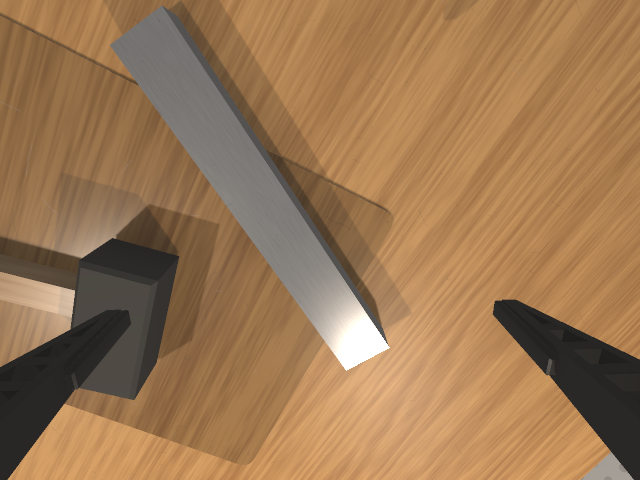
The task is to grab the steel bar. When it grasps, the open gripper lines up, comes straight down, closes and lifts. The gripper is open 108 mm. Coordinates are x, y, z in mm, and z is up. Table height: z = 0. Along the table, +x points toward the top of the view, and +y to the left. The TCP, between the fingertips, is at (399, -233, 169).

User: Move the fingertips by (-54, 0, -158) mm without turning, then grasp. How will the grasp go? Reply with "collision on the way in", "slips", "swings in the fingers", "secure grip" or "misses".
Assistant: swings in the fingers
